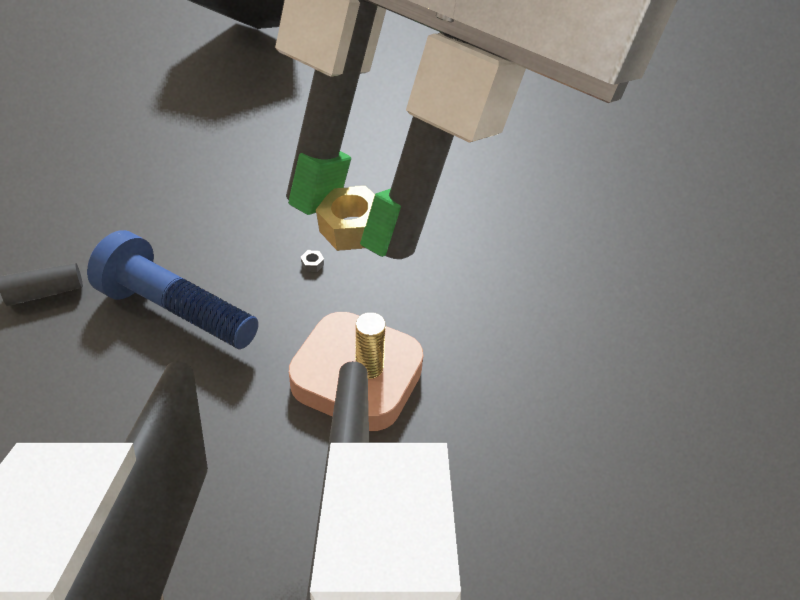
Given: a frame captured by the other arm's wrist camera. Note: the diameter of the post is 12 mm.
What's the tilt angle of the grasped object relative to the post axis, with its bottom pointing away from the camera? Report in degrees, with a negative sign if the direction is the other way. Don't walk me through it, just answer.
+2.1
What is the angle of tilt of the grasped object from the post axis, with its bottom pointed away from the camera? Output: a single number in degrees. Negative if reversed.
+2.1
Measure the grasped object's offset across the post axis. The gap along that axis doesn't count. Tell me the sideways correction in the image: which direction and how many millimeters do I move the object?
Right, 7 mm
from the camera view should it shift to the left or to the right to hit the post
to the right
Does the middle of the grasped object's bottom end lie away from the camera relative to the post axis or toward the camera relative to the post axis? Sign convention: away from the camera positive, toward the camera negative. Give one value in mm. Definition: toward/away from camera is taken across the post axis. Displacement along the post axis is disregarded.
0
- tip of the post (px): (370, 323)
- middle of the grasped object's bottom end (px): (352, 229)
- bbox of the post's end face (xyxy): [355, 312, 385, 334]
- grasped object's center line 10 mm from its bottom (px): (349, 207)
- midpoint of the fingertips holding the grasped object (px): (348, 224)
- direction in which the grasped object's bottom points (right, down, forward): [0.03, 0.64, 0.77]
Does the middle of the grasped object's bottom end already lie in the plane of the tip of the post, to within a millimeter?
no
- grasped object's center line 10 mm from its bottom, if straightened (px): (352, 206)
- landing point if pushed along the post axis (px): (352, 324)
